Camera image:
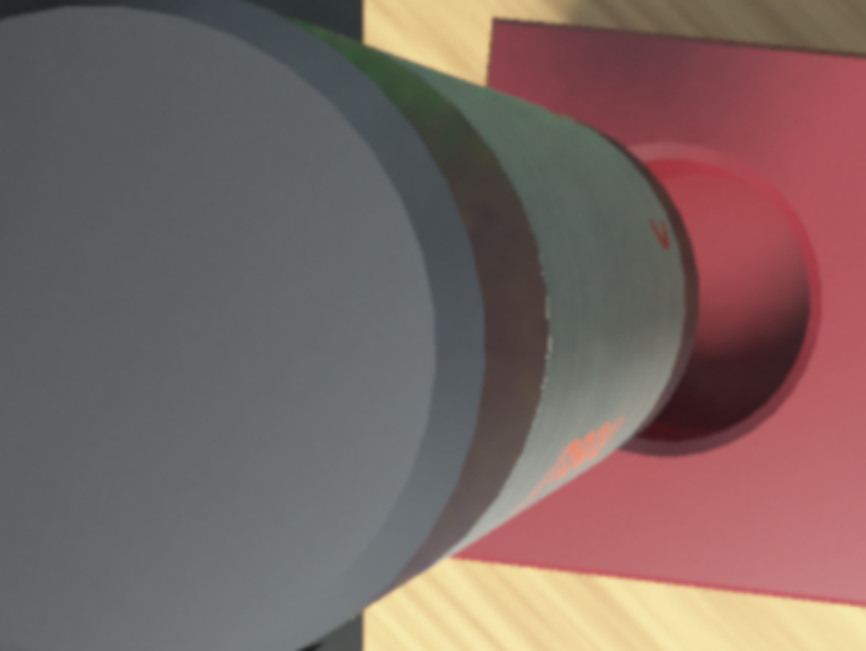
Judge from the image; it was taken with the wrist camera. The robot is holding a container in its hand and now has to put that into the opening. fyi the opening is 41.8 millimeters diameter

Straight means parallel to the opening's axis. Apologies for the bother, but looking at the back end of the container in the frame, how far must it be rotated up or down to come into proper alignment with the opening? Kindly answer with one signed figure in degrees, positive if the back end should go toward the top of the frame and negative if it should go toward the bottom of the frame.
+3.2°
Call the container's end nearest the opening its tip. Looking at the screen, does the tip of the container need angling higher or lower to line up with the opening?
Lower
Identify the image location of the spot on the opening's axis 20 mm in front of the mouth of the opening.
(626, 297)
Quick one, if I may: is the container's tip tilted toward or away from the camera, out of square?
Away
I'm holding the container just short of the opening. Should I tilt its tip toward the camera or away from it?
Toward the camera.
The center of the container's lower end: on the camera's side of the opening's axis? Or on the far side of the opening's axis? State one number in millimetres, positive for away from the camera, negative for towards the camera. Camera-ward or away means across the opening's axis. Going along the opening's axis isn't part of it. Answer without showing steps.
5.5
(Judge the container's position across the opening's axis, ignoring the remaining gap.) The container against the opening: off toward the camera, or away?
away
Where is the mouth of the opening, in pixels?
(665, 300)
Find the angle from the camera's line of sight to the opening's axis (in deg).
14.5
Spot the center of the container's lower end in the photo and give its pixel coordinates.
(521, 293)
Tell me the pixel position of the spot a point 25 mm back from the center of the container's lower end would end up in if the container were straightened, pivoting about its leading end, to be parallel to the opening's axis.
(417, 288)
